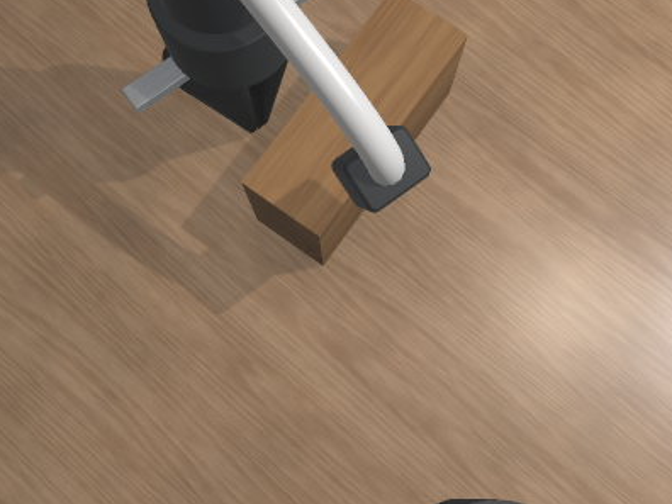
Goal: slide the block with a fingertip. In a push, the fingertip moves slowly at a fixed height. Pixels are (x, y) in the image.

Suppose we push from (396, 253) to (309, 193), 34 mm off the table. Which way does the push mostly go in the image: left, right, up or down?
left

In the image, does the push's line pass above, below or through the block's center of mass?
Below it

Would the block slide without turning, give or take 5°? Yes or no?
No
